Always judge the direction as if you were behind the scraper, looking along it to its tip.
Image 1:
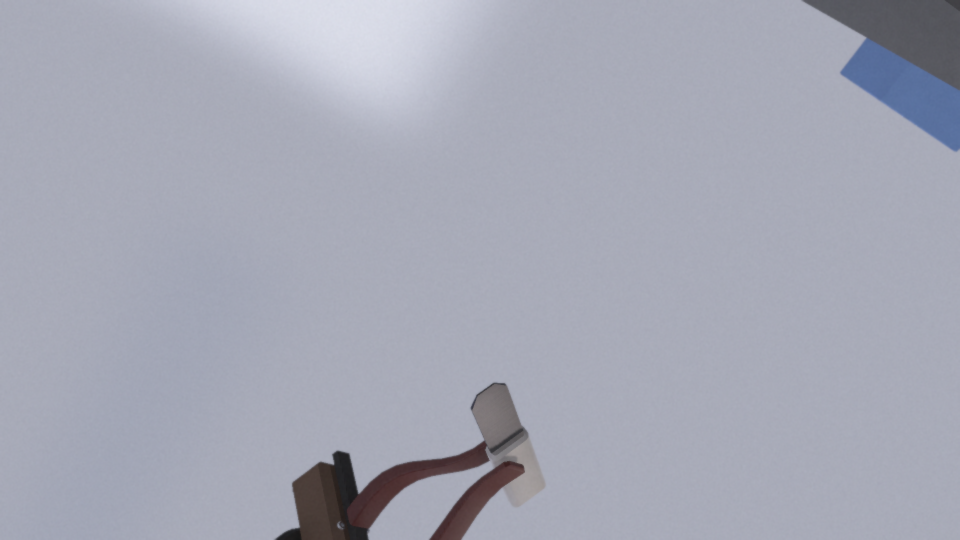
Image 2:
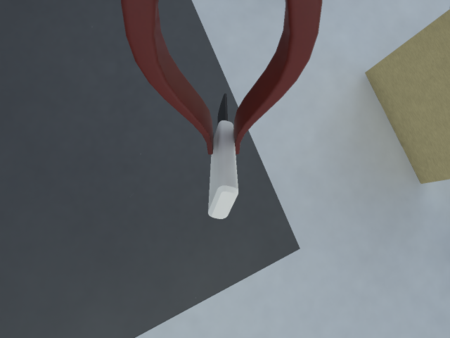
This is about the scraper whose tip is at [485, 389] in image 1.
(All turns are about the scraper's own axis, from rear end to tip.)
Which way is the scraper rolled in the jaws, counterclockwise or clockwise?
clockwise
